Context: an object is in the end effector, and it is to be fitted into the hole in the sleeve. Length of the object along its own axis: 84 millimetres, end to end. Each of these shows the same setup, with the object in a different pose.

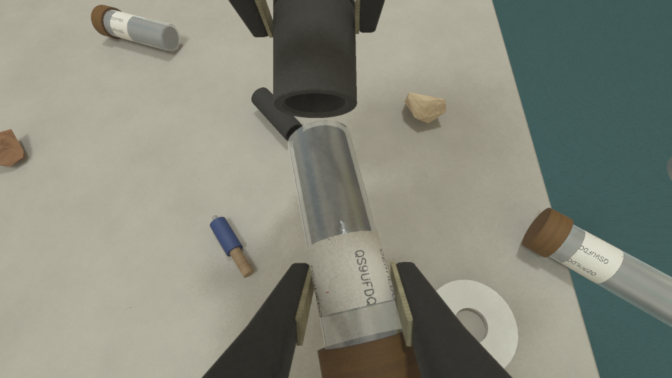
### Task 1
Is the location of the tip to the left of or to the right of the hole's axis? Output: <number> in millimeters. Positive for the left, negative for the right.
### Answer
-1.2
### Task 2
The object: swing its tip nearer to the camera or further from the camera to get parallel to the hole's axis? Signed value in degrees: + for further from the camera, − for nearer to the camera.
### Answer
-19
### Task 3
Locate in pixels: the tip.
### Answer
(318, 137)
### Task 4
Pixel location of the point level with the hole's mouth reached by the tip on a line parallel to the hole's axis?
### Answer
(318, 99)

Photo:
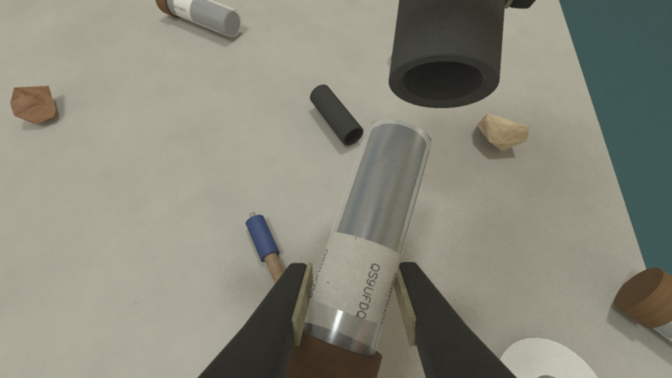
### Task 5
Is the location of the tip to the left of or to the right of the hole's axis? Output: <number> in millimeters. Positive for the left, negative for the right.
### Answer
12.0
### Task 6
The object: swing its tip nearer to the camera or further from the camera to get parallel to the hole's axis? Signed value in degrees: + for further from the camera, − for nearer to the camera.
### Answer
-9
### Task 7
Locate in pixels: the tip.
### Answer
(399, 135)
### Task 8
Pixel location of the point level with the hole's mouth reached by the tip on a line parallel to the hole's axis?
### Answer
(403, 101)

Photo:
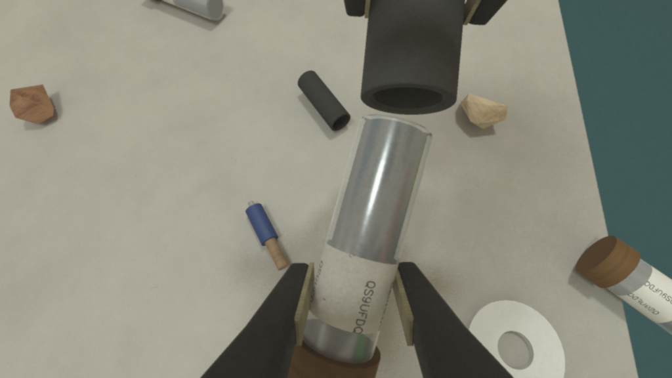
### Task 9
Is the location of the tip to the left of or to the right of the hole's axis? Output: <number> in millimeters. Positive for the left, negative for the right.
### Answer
2.7
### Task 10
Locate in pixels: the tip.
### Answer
(396, 126)
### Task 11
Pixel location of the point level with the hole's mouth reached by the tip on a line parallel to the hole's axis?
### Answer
(400, 87)

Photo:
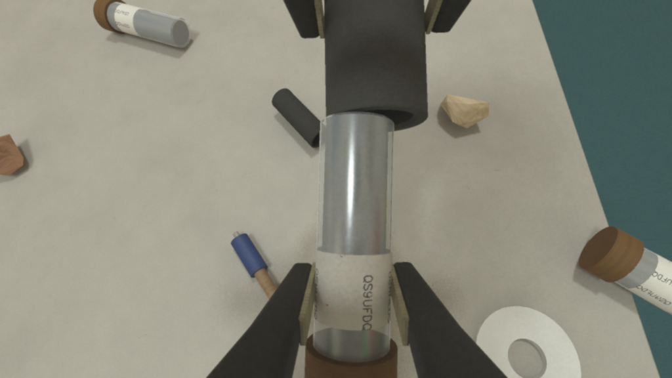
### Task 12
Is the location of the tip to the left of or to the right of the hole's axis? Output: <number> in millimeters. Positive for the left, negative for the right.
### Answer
6.3
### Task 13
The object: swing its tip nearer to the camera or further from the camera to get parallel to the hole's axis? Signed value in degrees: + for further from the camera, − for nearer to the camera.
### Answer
0
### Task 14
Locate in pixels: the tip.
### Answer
(356, 121)
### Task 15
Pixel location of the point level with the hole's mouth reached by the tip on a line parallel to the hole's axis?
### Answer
(356, 119)

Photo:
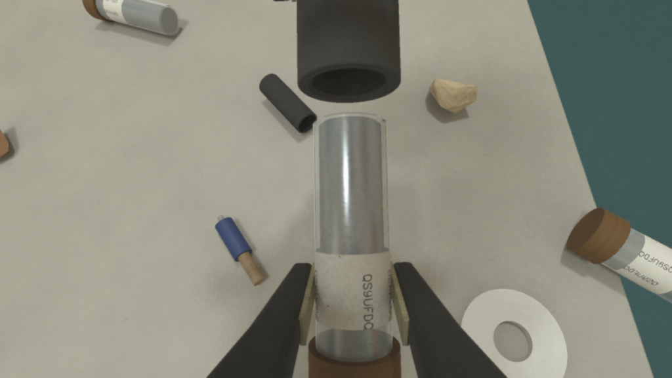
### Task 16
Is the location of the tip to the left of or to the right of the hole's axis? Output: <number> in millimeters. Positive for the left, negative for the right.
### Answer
0.0
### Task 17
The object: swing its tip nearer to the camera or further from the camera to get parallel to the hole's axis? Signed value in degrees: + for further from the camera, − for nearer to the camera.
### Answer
0
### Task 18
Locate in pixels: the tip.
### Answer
(349, 121)
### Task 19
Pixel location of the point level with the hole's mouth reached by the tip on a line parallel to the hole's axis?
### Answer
(348, 86)

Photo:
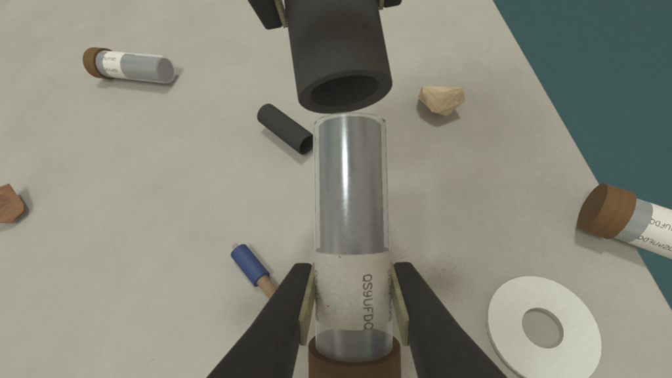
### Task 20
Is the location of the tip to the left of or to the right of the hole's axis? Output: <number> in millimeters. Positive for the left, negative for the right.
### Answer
0.1
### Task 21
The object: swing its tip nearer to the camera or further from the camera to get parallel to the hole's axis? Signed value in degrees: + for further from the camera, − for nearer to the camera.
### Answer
4
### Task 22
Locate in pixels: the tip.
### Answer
(349, 121)
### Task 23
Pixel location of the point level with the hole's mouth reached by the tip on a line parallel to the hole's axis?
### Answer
(343, 86)

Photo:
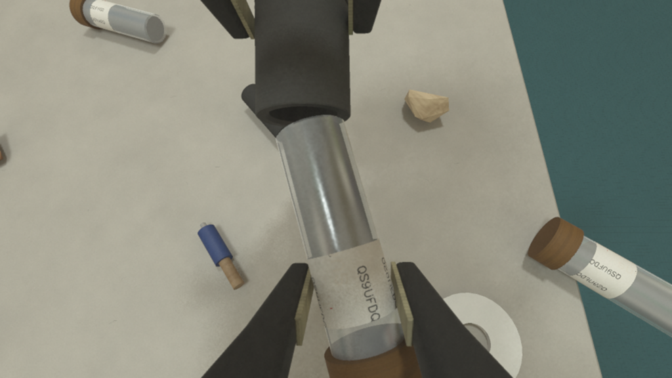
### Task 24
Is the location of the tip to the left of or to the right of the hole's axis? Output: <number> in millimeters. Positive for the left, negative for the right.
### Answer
-2.1
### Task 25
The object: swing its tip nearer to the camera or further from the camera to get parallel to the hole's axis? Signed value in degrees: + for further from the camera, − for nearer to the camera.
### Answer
-7
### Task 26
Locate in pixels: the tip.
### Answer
(309, 129)
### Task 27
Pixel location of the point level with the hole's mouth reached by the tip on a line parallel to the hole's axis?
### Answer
(309, 112)

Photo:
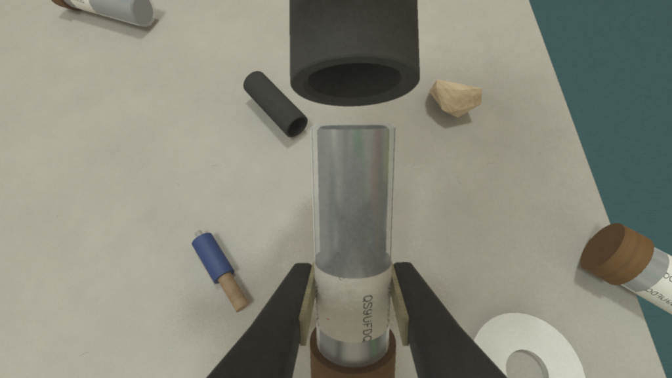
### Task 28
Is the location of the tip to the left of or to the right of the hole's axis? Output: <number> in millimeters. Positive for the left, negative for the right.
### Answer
0.6
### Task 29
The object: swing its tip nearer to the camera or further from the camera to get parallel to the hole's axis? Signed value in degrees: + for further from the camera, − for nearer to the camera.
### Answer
17
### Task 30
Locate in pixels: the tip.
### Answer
(353, 123)
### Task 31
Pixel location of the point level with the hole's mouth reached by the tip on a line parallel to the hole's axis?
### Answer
(352, 93)
